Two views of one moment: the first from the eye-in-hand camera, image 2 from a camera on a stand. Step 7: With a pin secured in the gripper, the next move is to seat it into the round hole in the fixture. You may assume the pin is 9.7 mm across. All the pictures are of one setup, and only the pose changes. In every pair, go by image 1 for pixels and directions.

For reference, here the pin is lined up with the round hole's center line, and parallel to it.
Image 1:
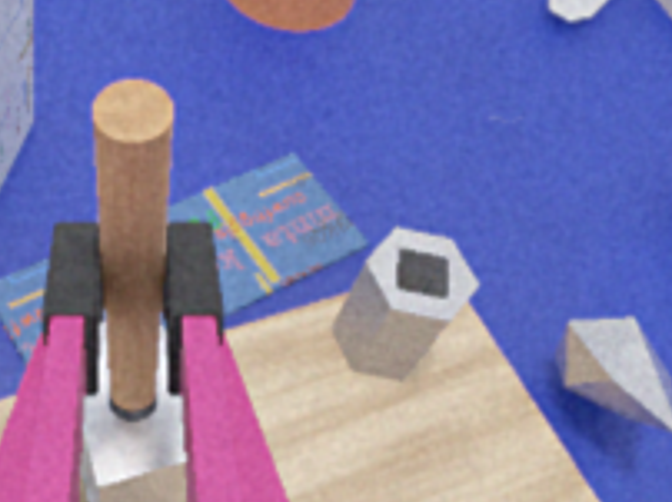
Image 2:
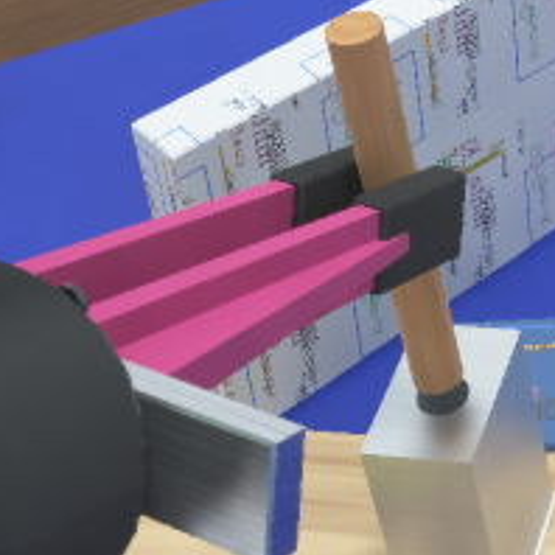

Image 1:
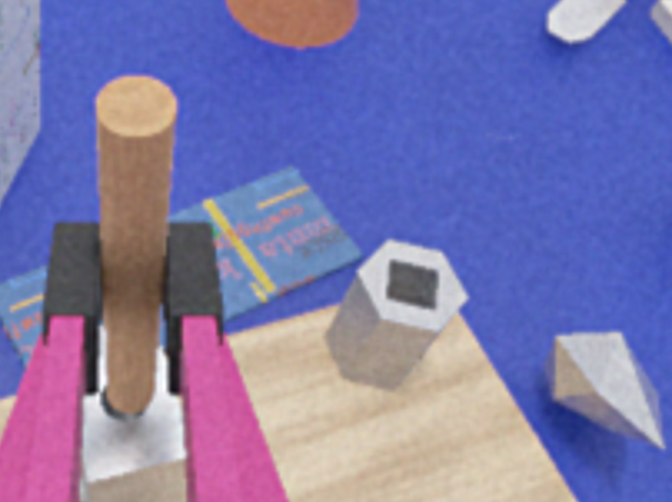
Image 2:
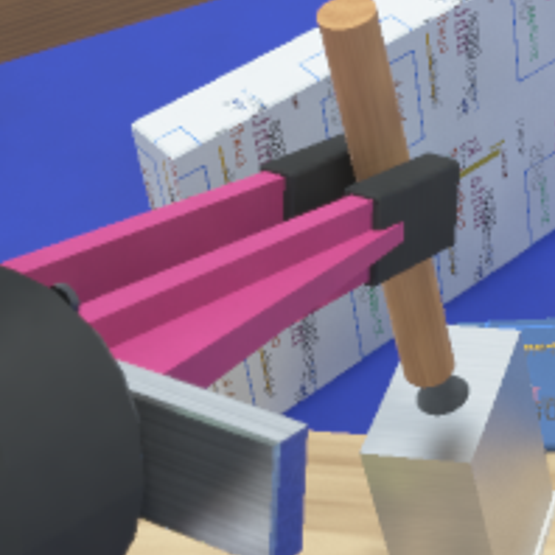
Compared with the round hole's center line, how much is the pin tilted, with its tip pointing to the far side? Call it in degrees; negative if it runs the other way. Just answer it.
0
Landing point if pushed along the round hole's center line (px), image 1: [131, 412]

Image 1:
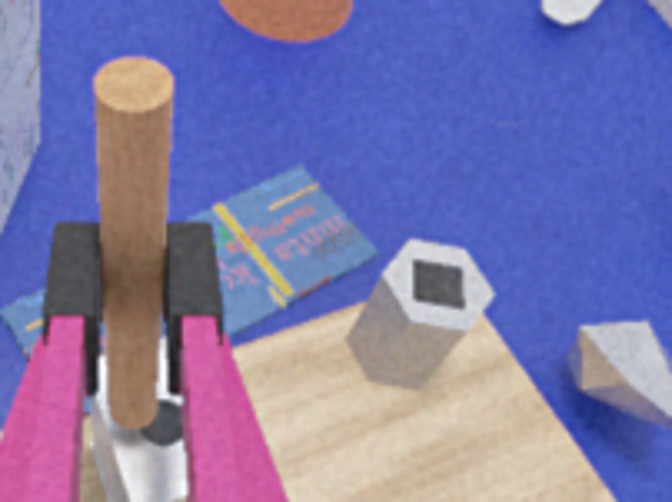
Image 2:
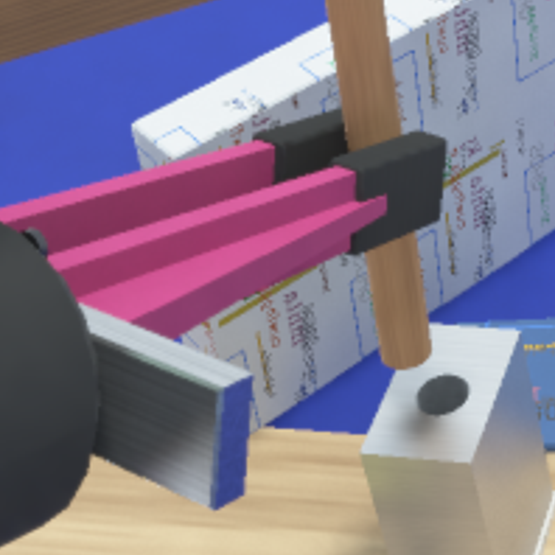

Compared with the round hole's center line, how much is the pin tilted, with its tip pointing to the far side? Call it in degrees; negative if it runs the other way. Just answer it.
-6
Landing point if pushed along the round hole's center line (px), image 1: [132, 423]

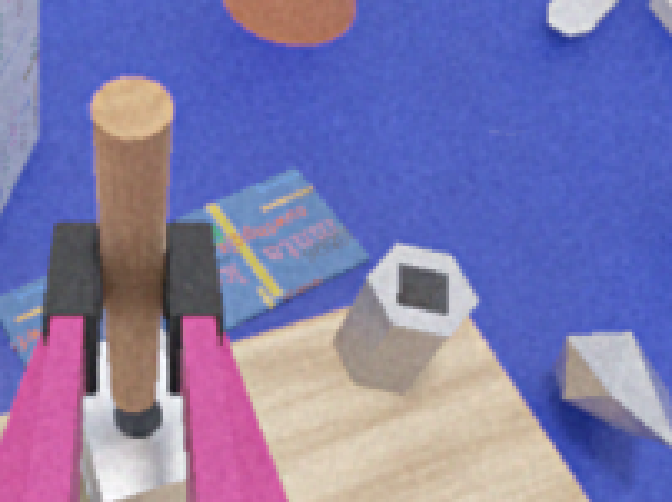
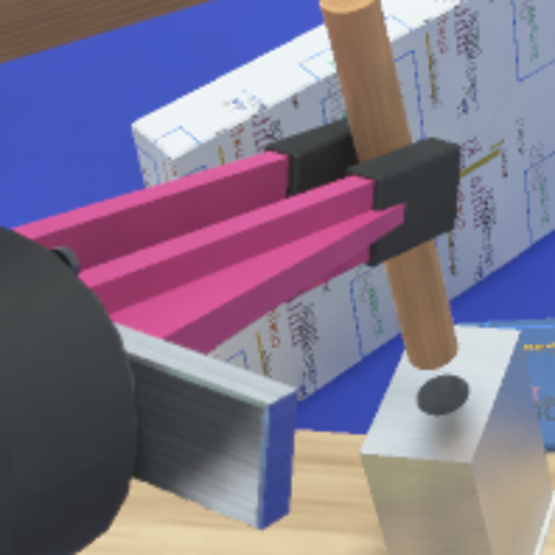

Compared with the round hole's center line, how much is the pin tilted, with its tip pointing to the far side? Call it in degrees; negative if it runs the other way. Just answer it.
0
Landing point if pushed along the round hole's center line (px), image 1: [133, 409]
